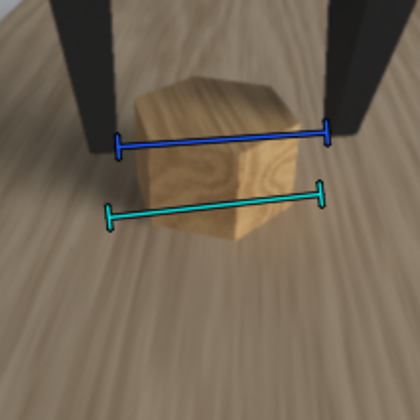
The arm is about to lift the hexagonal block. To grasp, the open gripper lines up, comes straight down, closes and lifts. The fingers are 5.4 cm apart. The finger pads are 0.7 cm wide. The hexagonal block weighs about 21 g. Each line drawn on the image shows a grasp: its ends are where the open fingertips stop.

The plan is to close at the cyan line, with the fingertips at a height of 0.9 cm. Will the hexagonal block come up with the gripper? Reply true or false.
false
